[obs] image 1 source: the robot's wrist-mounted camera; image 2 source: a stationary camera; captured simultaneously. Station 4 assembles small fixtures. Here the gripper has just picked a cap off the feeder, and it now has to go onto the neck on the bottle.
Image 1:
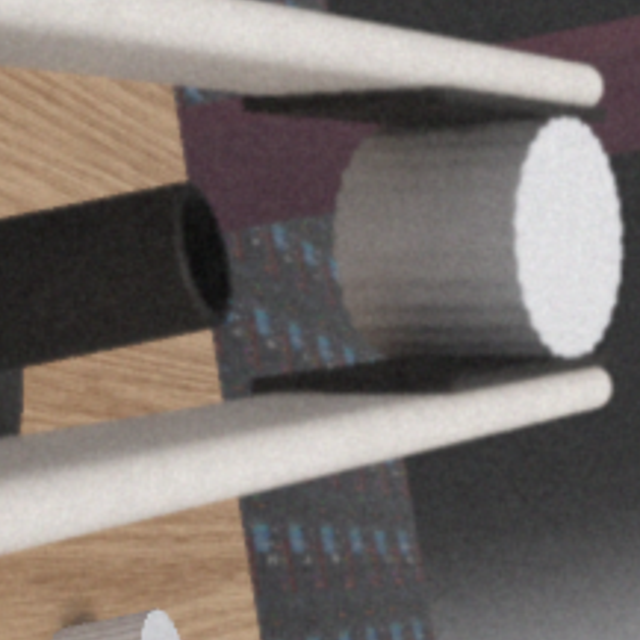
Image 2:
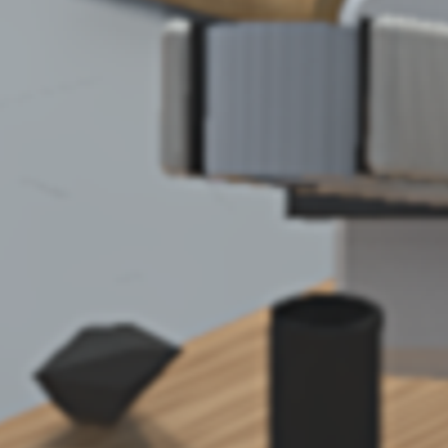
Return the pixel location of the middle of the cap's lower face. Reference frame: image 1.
(399, 241)
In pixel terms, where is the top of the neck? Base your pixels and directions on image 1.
(205, 253)
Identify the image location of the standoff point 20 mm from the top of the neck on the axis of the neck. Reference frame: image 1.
(463, 201)
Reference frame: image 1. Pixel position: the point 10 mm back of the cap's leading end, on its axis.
(515, 239)
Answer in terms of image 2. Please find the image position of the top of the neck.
(326, 310)
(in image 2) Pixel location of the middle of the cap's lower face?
(299, 178)
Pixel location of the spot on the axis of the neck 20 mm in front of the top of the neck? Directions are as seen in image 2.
(328, 120)
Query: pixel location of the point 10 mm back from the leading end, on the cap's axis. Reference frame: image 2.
(301, 77)
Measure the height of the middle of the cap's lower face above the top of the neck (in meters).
0.0142 m
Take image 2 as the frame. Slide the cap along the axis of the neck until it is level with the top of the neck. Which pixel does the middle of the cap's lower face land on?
(298, 313)
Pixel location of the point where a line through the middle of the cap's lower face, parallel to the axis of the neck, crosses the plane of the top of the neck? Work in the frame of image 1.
(219, 278)
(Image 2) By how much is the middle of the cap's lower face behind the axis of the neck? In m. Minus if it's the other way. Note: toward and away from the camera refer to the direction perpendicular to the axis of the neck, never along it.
-0.0009
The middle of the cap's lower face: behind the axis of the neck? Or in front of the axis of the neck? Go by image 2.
In front
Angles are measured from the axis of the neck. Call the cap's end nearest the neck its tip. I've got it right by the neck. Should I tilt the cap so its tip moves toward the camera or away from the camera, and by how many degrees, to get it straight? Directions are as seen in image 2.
Tip away from the camera, 22°
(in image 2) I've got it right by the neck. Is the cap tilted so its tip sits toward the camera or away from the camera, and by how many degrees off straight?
Tip toward the camera, 22°
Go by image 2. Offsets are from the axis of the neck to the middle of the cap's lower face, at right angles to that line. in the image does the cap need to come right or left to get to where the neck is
right
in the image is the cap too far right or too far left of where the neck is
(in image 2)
too far left
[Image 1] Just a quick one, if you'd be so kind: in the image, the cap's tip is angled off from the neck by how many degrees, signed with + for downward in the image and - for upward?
-9°
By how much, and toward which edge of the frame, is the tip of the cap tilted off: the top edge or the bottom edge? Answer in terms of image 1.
9° toward the top edge
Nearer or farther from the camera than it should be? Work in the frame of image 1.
farther
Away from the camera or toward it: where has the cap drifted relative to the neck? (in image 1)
Away from it
